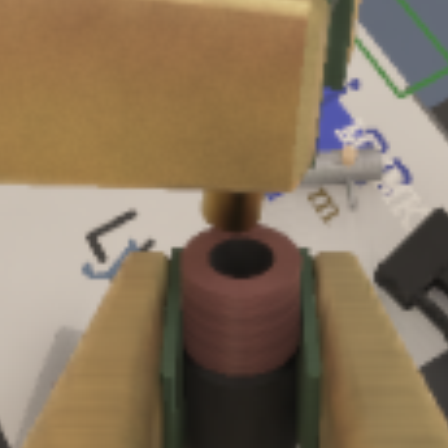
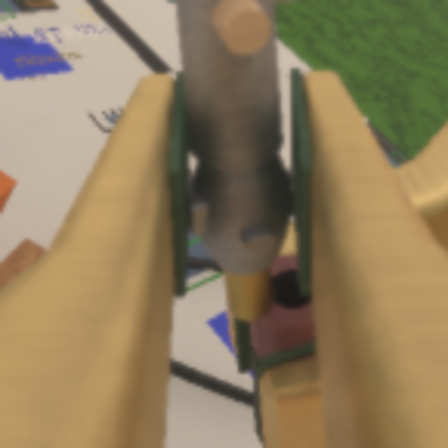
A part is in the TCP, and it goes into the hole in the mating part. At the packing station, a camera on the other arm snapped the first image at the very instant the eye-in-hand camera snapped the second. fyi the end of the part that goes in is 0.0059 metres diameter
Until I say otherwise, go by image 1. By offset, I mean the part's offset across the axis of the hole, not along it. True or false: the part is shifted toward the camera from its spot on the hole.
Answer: False
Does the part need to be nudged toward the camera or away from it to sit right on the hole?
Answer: Toward it
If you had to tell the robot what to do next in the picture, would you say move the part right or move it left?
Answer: I'd say move it right.
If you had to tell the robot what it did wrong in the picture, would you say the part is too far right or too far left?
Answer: I'd say it's too far left.
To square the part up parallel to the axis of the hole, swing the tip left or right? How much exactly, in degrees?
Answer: 10° right
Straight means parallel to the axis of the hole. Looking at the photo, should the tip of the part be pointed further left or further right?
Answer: It should be pointed further right.
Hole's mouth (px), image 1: x=241, y=257
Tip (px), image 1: x=229, y=215
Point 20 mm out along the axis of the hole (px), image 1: x=241, y=60
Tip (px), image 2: x=250, y=304
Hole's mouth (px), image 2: x=292, y=288
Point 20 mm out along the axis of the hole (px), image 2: x=290, y=169
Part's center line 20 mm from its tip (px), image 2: x=238, y=165
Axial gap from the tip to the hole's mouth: 0.6 mm
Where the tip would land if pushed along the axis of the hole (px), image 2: x=250, y=307
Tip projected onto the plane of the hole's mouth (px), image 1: x=229, y=220
